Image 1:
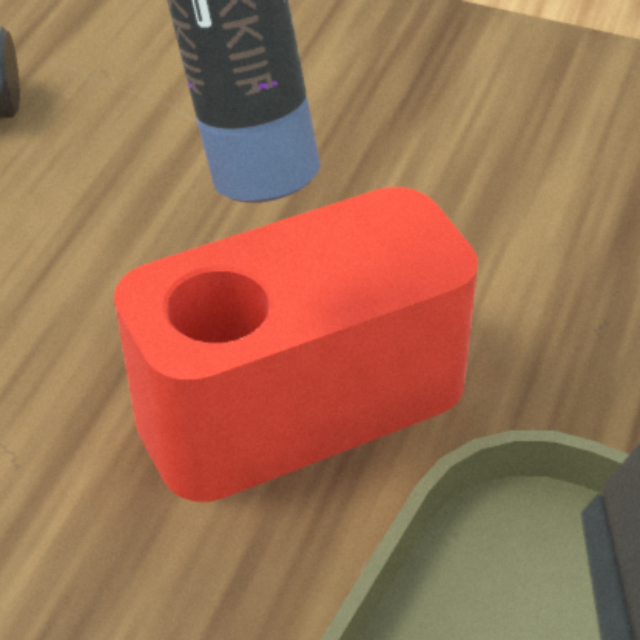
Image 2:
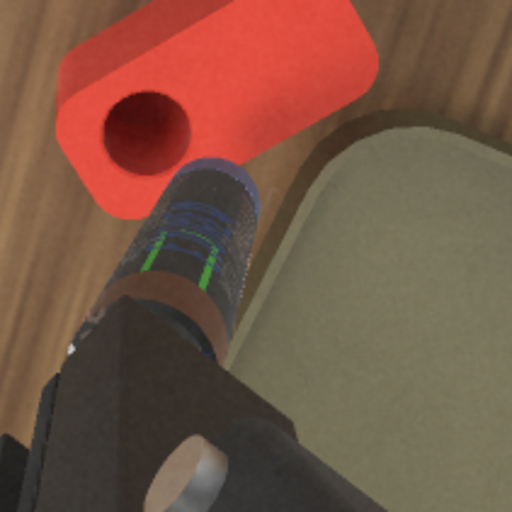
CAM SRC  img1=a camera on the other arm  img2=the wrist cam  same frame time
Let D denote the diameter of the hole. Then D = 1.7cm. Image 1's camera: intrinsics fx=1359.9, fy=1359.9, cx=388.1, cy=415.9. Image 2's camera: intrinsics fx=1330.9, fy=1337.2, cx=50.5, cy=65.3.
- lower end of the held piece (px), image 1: (267, 178)
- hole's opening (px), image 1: (217, 303)
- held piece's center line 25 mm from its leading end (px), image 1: (232, 18)
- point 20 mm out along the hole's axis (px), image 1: (209, 212)
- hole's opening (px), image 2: (147, 135)
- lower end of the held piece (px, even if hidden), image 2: (212, 203)
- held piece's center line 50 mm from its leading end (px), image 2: (181, 278)
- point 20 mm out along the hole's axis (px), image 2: (153, 173)
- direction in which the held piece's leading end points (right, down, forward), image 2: [0.20, -0.10, 0.97]
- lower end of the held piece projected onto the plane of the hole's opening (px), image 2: (197, 144)
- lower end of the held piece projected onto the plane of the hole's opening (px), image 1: (273, 315)

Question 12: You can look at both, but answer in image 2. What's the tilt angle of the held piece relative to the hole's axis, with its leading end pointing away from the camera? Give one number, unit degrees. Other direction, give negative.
13

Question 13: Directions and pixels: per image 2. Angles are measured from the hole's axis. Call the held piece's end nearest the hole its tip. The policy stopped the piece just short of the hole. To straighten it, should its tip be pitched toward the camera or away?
Its tip should be pitched toward the camera.

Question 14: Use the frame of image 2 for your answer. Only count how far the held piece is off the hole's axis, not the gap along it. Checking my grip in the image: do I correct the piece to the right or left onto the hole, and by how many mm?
Left, 9.0 mm

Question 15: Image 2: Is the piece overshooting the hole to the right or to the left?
right

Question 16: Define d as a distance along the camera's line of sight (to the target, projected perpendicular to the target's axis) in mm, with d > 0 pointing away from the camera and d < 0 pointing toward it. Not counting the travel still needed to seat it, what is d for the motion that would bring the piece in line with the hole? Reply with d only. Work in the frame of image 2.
-3.9

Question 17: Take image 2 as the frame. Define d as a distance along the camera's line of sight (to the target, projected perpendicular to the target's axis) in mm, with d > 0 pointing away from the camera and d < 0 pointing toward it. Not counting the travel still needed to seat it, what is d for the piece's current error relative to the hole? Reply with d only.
3.9

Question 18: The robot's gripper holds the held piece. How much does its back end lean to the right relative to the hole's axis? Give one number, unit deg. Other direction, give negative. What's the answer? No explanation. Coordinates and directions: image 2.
-8

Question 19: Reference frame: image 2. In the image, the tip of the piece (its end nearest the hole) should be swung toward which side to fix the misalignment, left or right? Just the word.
left
